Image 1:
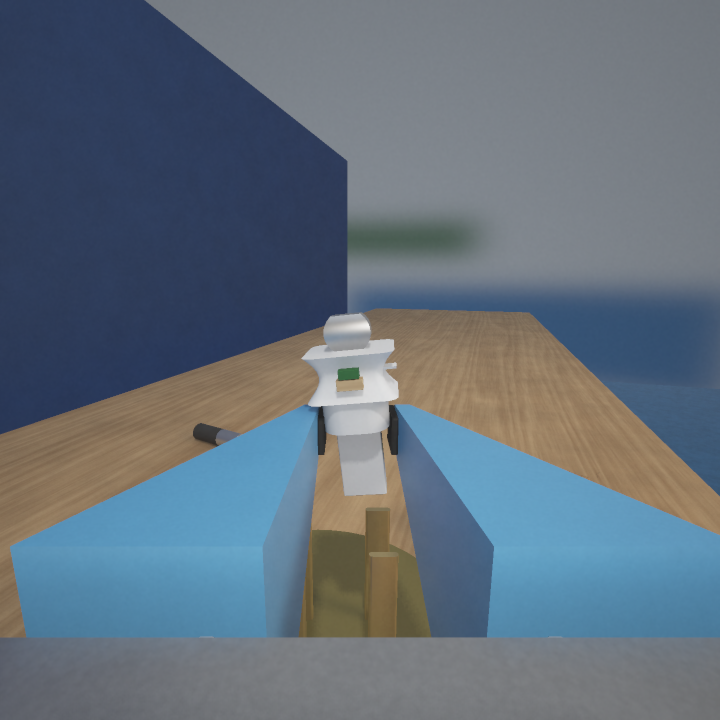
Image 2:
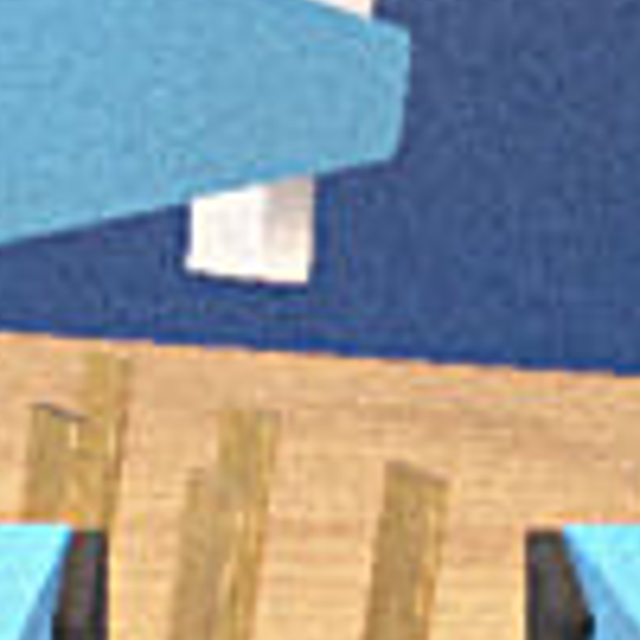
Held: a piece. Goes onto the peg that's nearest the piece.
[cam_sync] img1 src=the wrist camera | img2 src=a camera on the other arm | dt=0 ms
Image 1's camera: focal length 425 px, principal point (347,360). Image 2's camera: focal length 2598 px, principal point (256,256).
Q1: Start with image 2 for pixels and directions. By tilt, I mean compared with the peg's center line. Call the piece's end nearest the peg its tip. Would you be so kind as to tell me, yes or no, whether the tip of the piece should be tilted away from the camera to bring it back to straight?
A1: Yes
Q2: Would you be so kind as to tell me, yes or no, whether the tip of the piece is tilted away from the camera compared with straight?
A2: No
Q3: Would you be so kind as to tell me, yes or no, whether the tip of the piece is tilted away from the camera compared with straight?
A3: No
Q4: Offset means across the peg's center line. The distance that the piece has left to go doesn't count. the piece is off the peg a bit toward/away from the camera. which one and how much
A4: away, 7.4 mm
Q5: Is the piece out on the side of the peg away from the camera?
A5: Yes
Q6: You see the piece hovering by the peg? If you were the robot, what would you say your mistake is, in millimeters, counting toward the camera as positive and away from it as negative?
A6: -7.4 mm
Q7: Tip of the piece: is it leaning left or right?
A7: Right.
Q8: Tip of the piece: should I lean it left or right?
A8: Left.
